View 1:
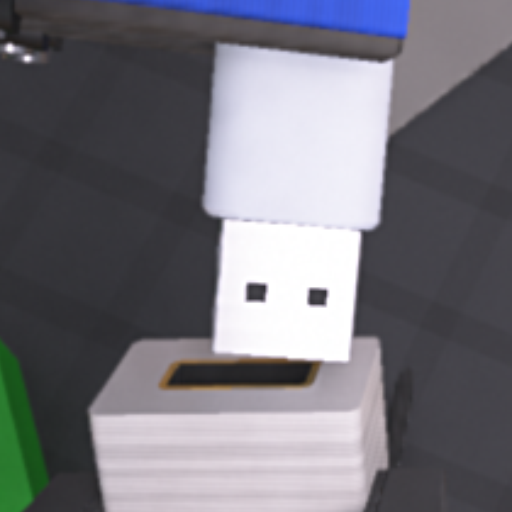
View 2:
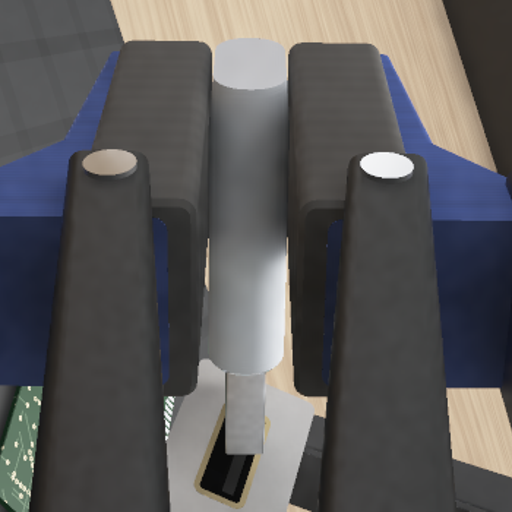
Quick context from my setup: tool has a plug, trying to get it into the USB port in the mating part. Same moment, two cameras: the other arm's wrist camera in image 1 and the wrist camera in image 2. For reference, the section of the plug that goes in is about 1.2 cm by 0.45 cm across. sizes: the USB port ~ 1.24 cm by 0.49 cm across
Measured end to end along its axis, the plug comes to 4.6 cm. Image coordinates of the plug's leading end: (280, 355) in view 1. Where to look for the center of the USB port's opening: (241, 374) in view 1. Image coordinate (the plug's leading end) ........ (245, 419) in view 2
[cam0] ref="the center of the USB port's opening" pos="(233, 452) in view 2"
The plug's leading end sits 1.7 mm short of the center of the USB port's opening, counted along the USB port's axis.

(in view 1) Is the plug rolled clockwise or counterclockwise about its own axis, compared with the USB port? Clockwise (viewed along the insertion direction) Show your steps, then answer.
Across its leading end, its midline runs from (210, 350) to (347, 359)
Matched to the USB port, that would run from (212, 348) to (347, 362)
So it's rolled about 14° counterclockwise
Final answer: counterclockwise

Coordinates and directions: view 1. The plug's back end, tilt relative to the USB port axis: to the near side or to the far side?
far side

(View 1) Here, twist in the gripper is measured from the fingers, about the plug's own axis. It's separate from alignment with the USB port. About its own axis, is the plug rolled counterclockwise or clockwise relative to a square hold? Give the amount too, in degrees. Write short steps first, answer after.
Across its leading end, its midline runs from (210, 350) to (347, 359)
Square in the fingers, that would run from (210, 350) to (347, 359)
So it's rolled about 0°
Final answer: 0°

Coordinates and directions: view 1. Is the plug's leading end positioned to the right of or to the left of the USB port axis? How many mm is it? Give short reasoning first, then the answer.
Leading end at (280, 355), USB port at (241, 374)
Gap along the axis ≈ 1.7 mm
Pushed straight in, it lands at (281, 372)
Its miss has a component of 40.7 px right
Scale that way ≈ 11.41 px/mm
Offset = 40.7 / 11.41 = 3.6 mm
Final answer: right, 3.6 mm

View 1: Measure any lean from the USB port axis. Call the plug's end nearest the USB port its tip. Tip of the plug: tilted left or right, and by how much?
Left by 11°

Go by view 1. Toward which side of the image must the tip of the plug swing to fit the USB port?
Right
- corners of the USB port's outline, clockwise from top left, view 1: (178, 363), (314, 361), (305, 385), (164, 386)
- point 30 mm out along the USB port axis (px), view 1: (203, 42)
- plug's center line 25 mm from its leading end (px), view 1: (304, 74)
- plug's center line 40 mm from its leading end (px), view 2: (249, 117)
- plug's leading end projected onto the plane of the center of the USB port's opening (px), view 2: (241, 428)

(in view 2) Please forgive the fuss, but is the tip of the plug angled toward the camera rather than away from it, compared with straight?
Yes

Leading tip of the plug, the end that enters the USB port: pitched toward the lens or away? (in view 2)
Toward the lens
